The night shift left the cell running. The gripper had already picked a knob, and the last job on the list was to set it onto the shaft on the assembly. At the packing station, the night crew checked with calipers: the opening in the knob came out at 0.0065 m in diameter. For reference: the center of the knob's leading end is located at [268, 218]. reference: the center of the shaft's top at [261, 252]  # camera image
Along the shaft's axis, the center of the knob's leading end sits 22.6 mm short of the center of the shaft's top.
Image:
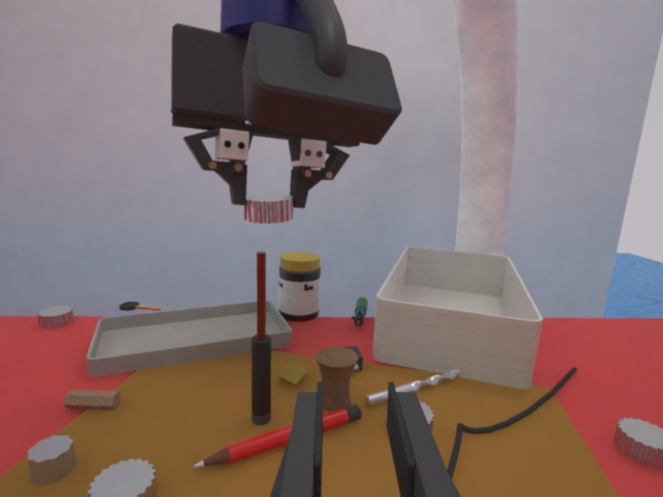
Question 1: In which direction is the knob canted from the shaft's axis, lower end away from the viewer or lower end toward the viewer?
Away
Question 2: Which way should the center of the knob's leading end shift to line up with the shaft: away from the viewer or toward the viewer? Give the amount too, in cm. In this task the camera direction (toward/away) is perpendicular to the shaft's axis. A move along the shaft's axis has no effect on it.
Can't tell exactly from this view: probably between 1.00 cm toward and 0.20 cm away. A closer look or another angle would help.
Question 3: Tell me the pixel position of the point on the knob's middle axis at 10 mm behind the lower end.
[268, 203]
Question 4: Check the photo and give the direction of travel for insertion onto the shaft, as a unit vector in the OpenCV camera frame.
[-0.04, 0.97, 0.23]
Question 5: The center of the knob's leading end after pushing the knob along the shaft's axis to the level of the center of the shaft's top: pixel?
[268, 250]
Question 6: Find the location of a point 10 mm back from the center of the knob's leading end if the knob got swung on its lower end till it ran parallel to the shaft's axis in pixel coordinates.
[268, 203]
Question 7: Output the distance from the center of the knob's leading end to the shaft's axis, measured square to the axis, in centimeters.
0.66 cm
